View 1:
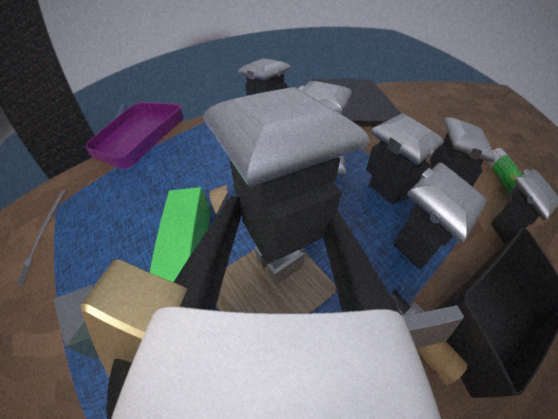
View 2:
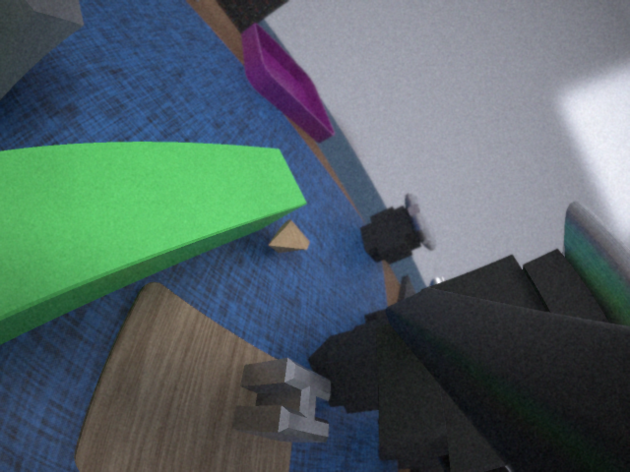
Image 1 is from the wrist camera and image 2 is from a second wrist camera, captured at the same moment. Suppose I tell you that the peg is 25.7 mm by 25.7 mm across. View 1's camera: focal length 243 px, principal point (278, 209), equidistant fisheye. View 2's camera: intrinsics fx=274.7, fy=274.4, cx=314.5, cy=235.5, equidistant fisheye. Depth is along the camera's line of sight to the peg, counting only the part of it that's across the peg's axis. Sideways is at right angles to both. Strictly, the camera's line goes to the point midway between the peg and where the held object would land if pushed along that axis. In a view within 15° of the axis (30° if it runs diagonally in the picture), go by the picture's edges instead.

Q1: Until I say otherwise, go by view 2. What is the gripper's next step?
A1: Tilt the gripped part's rear end 5 deg towards the camera, pivoting on its leading end. Turn it 7 deg counterclockwise, as seen from its rear end. Move the gripped part 0.003 m up in the image and 0.001 m away from the camera. Then slide it straight on.
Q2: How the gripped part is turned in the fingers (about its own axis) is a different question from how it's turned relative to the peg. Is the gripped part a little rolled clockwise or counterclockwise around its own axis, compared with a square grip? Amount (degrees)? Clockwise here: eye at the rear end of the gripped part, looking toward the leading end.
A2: counterclockwise, 29 deg
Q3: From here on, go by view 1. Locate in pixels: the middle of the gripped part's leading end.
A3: (279, 228)
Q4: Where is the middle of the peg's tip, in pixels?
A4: (278, 249)
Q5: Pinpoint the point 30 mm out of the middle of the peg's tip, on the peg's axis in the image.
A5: (276, 224)
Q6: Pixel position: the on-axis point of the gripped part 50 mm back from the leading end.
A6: (280, 157)
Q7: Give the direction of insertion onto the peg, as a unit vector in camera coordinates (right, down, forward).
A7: [0.05, 0.61, 0.79]
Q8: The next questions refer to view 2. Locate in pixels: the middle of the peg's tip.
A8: (312, 402)
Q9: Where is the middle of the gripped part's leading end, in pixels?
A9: (396, 400)
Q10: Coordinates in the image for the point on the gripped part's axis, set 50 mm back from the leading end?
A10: (563, 343)
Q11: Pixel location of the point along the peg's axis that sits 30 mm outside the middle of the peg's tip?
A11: (397, 390)
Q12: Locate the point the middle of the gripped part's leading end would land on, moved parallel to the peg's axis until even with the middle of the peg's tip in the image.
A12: (311, 410)
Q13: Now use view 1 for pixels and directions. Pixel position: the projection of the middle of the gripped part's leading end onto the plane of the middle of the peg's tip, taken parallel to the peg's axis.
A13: (281, 252)
